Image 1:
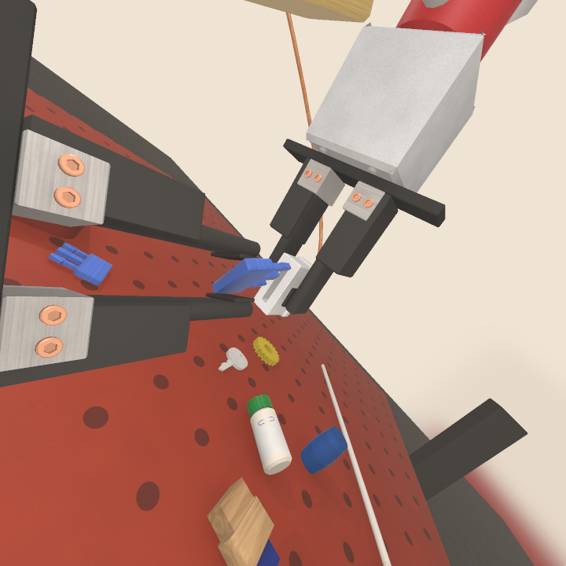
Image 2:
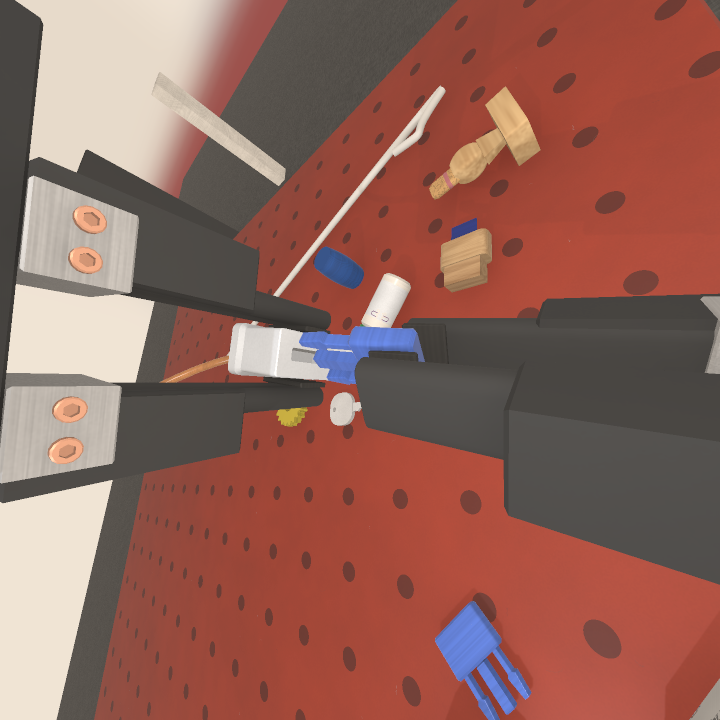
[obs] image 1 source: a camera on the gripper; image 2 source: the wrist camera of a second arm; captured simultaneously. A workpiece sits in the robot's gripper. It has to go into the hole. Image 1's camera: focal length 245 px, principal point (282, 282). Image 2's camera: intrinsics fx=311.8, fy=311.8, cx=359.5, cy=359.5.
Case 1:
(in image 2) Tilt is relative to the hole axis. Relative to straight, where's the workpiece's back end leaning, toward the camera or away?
It's leaning away from the camera.

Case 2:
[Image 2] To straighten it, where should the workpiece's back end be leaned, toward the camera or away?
It should be leaned toward the camera.

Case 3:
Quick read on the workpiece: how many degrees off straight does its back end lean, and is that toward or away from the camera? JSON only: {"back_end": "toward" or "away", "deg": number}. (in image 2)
{"back_end": "away", "deg": 11.5}

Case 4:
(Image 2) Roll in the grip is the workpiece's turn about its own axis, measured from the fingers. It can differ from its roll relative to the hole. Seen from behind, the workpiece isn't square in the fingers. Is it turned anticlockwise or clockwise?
anticlockwise

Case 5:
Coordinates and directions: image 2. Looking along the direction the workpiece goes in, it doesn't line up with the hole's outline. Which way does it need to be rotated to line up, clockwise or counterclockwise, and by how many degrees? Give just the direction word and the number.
counterclockwise 28.6

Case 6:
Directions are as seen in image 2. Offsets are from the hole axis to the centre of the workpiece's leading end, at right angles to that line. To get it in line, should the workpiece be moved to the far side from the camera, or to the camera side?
To the far side from the camera, 6.6 mm.

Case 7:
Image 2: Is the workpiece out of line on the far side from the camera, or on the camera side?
On the camera side, 6.6 mm.

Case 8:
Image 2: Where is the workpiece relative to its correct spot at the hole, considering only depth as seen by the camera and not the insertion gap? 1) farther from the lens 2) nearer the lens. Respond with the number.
2
